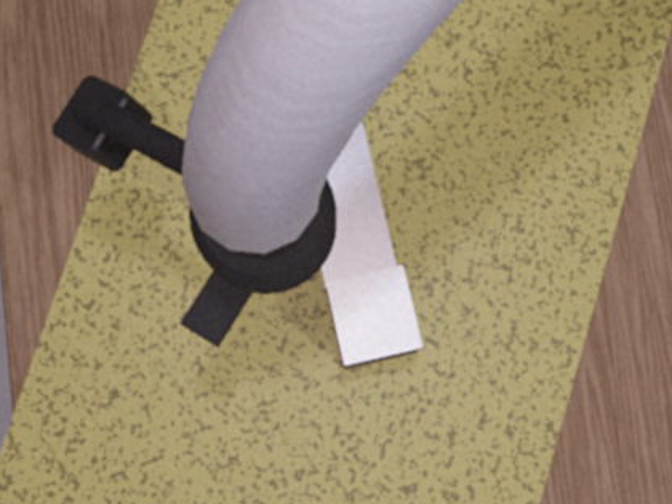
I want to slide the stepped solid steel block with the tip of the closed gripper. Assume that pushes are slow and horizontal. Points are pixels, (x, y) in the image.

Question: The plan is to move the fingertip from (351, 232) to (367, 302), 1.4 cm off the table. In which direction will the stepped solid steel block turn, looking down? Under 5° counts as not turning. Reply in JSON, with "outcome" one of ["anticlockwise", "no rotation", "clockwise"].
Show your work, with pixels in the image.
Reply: In the image, it goes mostly down.
The center of mass is at (362, 279).
The push's line passes through the center of mass.
Pushing down, through the center of mass, slides it with almost no turn.
Answer: {"outcome": "no rotation"}
